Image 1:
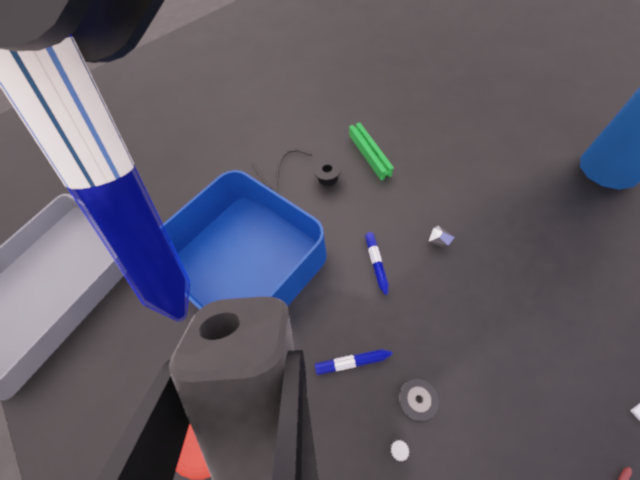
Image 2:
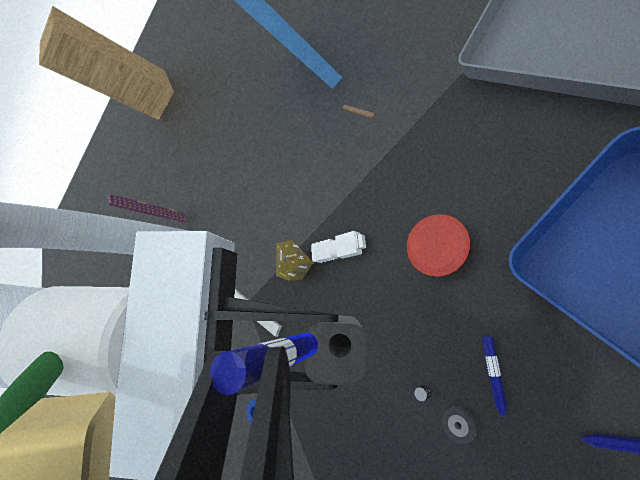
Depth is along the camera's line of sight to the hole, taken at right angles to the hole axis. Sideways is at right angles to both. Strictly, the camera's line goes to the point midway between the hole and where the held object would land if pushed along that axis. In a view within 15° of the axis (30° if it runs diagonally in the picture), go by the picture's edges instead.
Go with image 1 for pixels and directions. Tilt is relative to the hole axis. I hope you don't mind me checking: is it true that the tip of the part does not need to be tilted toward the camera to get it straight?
No
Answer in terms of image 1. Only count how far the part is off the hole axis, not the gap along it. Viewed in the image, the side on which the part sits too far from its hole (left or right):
Left
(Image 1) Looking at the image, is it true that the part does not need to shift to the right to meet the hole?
No
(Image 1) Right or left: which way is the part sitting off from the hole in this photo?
left
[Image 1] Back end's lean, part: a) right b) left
b
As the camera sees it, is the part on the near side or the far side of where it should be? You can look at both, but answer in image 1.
the near side
